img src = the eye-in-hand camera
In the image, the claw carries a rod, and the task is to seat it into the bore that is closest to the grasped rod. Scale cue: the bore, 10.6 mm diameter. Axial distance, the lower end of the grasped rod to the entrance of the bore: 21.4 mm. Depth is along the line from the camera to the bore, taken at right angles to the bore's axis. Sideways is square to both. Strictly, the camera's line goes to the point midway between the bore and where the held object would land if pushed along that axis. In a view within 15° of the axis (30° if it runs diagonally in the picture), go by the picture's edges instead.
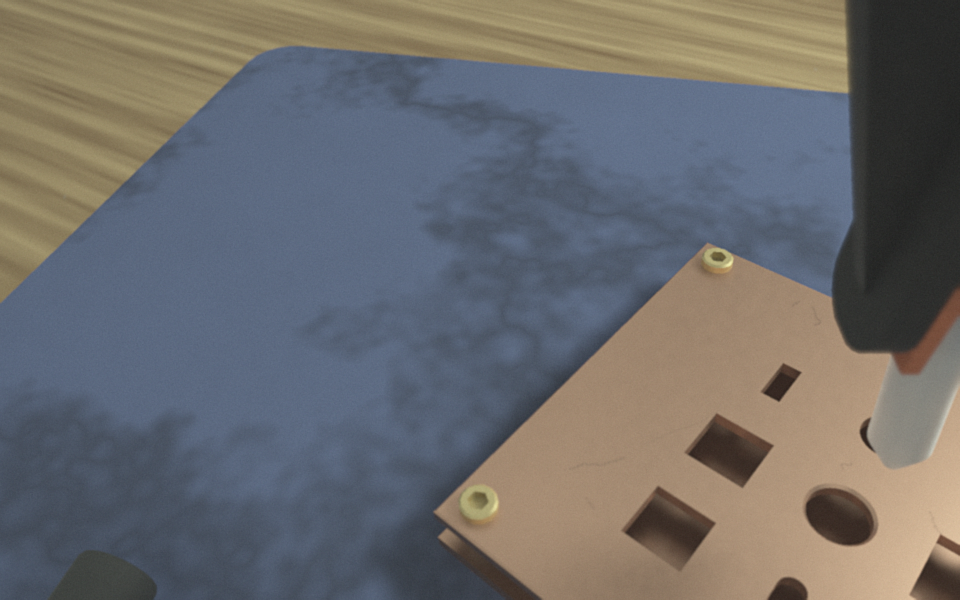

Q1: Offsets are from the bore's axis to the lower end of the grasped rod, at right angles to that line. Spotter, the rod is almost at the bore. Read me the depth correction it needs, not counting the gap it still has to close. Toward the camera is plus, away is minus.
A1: -3.3 mm
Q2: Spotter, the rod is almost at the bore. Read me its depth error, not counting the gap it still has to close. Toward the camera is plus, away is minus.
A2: +3.3 mm
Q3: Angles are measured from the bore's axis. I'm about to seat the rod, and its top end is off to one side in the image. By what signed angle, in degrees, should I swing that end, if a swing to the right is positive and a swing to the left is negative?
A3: 5°
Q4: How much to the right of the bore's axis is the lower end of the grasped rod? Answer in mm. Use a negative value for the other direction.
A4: 2.9
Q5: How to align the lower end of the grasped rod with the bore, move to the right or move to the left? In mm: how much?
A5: 2.9 mm left
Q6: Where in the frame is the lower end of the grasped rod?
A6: [892, 461]
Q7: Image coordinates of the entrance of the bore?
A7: [840, 514]
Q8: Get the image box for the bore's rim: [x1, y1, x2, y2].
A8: [806, 486, 874, 543]
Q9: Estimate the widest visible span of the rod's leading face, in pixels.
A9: 23
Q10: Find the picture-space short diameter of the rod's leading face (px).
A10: 15
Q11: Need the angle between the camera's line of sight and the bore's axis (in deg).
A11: 36
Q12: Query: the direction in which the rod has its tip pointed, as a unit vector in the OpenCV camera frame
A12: [0.12, 0.76, 0.64]
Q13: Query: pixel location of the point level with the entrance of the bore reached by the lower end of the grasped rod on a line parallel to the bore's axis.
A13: [850, 538]
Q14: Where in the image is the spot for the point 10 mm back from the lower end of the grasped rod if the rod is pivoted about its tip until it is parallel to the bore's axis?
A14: [916, 418]
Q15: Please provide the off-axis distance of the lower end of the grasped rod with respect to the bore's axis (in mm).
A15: 4.4
